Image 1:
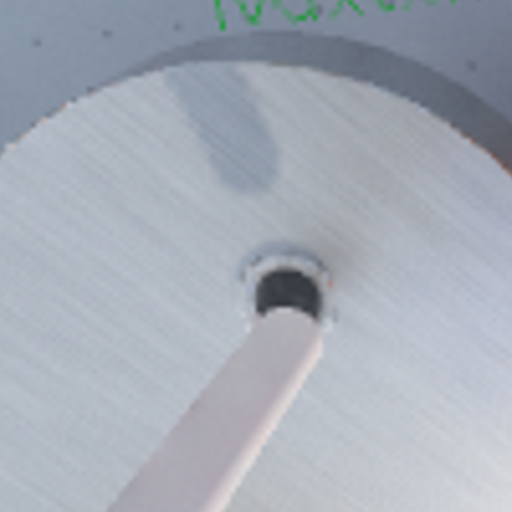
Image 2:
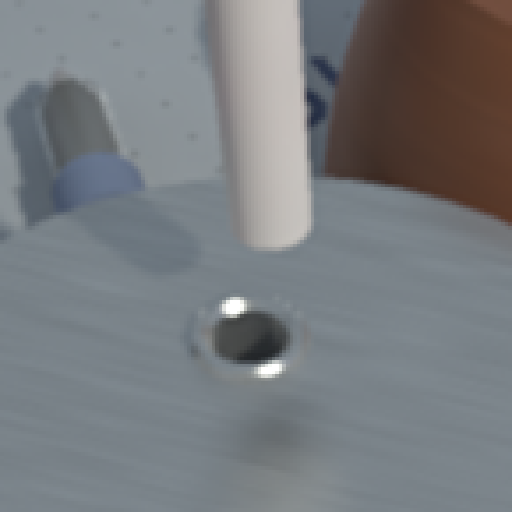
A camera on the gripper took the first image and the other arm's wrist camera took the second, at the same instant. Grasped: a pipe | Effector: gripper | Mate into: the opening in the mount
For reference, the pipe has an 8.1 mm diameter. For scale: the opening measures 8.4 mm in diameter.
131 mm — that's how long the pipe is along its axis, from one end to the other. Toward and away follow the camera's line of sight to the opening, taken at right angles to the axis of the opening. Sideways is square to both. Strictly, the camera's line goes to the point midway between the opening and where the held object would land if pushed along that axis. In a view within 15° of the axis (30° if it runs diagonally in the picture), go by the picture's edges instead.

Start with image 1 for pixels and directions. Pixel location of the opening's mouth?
(286, 302)

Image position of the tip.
(287, 340)

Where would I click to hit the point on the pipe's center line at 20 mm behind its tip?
(243, 402)

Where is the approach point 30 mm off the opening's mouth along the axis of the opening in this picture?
(236, 386)

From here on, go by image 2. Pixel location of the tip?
(270, 222)

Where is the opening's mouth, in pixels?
(249, 331)

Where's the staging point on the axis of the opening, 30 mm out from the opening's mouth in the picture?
(239, 87)

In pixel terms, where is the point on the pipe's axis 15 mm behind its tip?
(259, 94)

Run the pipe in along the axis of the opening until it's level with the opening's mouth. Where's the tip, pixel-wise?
(273, 326)

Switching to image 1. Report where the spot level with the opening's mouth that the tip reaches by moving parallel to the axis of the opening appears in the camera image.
(307, 304)

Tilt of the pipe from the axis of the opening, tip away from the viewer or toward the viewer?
toward

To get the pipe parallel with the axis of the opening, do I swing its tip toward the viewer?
no

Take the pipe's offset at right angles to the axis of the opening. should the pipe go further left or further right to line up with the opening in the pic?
further left

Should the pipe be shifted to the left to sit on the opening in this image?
Yes

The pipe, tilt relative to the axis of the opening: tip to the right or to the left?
right

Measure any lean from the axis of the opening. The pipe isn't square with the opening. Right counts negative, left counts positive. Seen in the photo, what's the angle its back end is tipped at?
3°
